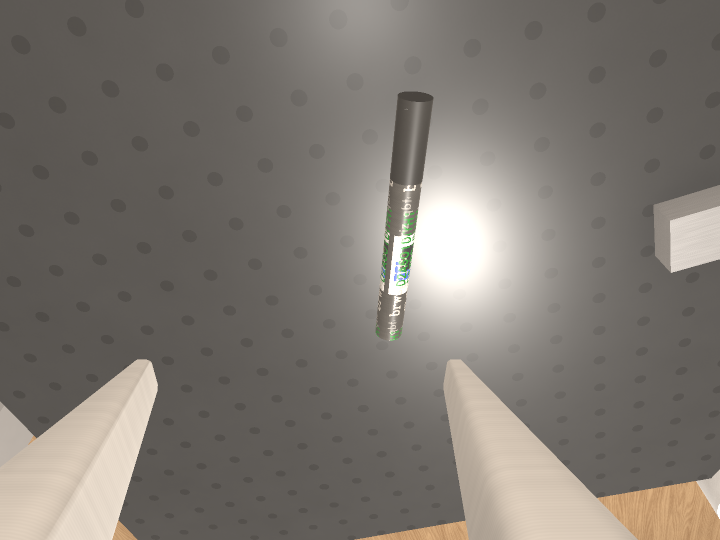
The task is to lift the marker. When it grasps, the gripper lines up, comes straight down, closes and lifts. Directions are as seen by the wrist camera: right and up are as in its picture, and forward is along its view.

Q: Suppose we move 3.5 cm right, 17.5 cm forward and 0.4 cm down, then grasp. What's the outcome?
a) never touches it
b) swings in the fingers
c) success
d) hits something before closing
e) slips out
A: c

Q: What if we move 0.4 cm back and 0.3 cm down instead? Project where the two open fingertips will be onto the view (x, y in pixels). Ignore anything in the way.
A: (148, 388) and (447, 387)

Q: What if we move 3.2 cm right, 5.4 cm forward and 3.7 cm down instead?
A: (299, 444) and (507, 442)
